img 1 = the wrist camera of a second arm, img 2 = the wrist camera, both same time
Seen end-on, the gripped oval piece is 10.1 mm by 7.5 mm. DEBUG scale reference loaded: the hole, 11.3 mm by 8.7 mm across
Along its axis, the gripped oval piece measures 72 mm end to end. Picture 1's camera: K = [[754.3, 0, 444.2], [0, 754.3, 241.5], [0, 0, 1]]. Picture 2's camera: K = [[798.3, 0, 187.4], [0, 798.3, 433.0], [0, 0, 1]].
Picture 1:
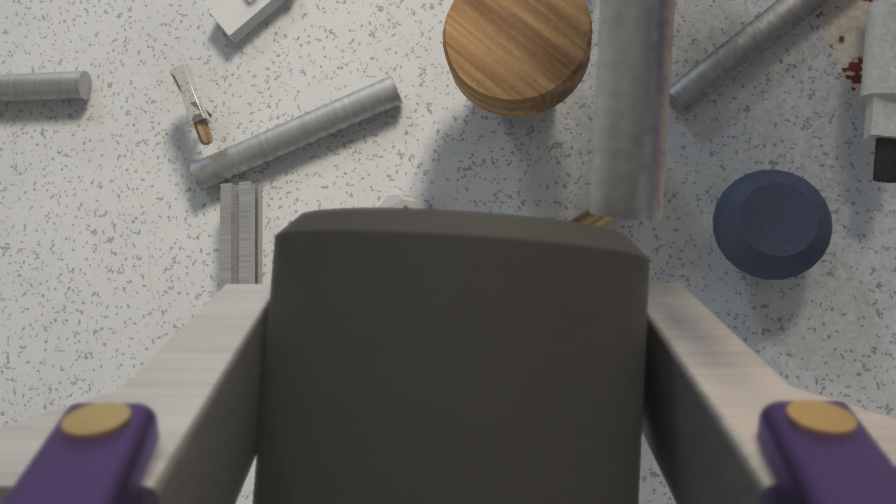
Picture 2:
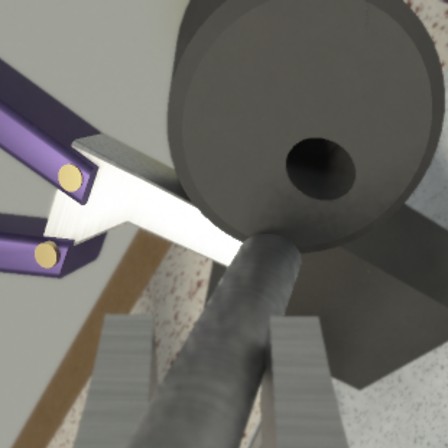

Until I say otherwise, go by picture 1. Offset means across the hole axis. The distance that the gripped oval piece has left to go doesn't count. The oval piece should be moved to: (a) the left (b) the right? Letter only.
a
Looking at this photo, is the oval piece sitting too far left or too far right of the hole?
It's sitting too far right.
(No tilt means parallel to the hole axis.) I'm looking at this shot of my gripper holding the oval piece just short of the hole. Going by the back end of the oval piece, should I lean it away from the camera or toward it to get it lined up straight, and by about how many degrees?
Away from the camera, 14.0°
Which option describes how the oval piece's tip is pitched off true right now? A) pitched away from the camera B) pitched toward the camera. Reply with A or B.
A
